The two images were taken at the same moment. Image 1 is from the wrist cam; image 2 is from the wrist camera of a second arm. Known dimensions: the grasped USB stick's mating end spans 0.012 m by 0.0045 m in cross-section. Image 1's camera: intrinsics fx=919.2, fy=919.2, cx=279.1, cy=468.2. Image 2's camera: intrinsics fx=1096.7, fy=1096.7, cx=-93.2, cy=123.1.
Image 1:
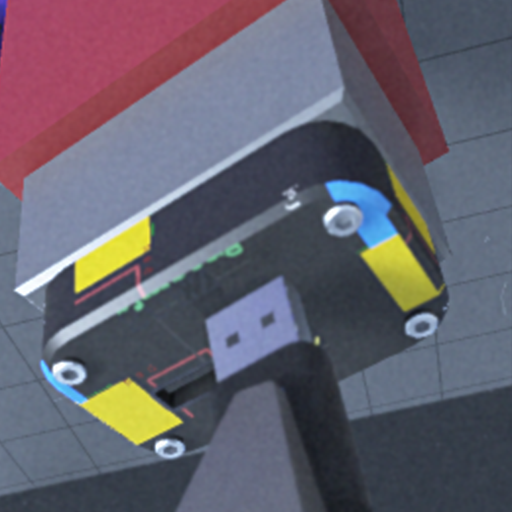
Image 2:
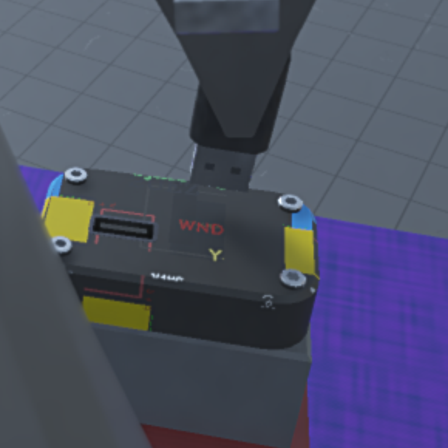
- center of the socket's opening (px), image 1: (195, 384)
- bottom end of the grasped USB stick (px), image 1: (252, 306)
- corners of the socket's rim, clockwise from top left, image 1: (153, 393), (220, 358), (238, 375), (172, 409)
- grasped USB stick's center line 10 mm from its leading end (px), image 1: (265, 365)
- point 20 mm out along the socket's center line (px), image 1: (203, 494)
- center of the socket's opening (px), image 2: (123, 228)
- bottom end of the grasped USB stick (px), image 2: (218, 181)
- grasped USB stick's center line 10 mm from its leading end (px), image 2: (226, 146)
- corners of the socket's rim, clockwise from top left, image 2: (94, 216), (154, 224), (152, 240), (92, 231)
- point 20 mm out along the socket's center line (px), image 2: (131, 151)
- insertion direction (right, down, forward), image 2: [0.04, 0.81, 0.58]
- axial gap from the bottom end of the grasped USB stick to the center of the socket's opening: 5.3 mm
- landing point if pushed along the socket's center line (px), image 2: (215, 201)
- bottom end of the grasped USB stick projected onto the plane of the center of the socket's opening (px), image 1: (248, 278)
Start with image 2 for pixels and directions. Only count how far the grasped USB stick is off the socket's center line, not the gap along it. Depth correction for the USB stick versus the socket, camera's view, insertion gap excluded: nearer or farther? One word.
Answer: nearer
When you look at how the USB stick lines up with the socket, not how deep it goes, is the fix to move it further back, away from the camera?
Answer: No
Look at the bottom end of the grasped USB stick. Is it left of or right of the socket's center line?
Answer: right
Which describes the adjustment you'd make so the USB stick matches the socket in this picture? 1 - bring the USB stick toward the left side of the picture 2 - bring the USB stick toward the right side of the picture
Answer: 1
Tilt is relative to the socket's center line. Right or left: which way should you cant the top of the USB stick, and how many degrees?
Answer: Left, 3 degrees
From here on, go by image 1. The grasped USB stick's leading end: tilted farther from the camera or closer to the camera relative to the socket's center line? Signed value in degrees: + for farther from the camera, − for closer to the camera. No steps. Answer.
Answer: -2
